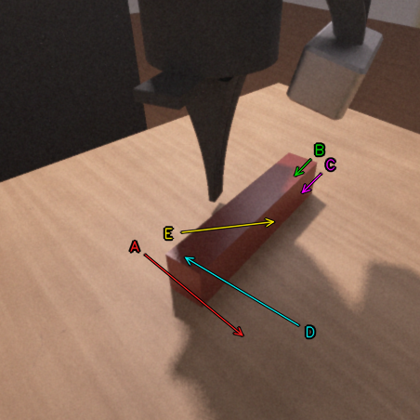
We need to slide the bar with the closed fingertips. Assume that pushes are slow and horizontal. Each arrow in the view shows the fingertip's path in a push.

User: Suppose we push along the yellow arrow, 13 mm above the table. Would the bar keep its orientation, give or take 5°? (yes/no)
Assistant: no
